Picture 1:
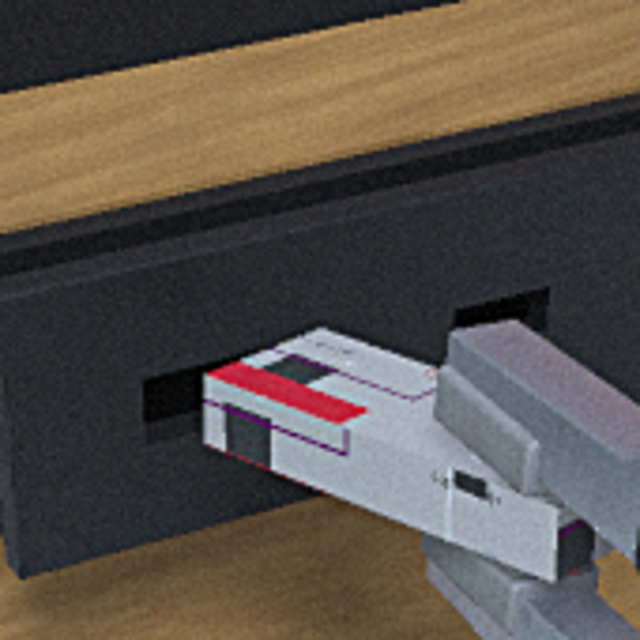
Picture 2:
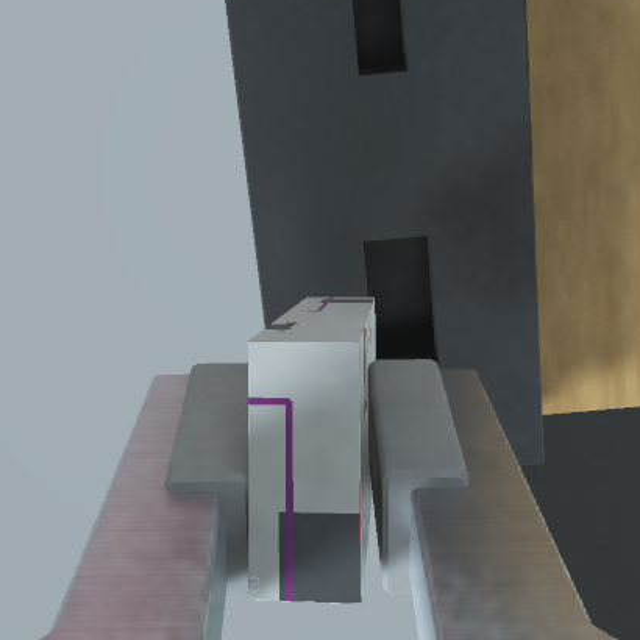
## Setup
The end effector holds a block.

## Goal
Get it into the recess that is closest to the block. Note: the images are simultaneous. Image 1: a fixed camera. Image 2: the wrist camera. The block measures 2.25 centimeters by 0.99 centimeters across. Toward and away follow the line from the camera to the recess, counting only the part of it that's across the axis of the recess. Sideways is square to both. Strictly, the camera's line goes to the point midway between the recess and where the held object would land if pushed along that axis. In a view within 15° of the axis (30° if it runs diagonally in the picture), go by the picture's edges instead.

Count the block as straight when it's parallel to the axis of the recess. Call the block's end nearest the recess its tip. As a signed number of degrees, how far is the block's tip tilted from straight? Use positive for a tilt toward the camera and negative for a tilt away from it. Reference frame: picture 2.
-20°
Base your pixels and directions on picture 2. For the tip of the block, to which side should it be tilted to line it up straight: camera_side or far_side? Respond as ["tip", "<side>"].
["tip", "camera_side"]
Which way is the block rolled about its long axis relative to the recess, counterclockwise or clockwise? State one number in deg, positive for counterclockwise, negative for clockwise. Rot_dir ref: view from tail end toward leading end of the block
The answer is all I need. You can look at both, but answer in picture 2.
-4
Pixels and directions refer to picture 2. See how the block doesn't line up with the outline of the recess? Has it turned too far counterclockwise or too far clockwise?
clockwise
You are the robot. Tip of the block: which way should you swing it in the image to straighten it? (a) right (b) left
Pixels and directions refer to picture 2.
b
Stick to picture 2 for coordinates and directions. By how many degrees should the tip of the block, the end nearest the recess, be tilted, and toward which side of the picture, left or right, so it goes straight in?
2° to the left
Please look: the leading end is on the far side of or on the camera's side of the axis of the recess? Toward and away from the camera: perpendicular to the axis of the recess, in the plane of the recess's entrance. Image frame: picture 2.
Far side
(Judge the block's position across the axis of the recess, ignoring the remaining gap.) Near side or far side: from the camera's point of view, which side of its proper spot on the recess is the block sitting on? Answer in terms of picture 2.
Far side
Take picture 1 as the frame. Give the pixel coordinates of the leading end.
(264, 385)
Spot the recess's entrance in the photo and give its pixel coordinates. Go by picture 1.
(218, 393)
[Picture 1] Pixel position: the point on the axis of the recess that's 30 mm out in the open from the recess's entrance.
(317, 490)
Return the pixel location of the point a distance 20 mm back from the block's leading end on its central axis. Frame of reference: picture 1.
(376, 427)
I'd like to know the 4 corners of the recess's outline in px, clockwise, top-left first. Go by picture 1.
(141, 379), (291, 341), (292, 407), (145, 445)
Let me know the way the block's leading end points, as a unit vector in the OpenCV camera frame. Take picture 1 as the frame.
[-0.75, -0.32, 0.58]
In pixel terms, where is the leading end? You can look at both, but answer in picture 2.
(341, 374)
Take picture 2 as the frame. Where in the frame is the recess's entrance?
(402, 305)
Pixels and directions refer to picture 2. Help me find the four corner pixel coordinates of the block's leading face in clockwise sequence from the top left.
(307, 297), (374, 297), (376, 453), (308, 452)
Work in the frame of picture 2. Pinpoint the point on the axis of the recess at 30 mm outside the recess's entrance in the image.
(423, 397)
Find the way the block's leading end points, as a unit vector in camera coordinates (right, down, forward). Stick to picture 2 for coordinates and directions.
[0.10, 0.06, 0.99]
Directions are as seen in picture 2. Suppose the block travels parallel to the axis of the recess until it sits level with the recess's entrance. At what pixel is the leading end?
(337, 321)
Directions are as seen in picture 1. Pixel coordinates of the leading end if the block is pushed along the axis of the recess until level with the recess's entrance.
(205, 329)
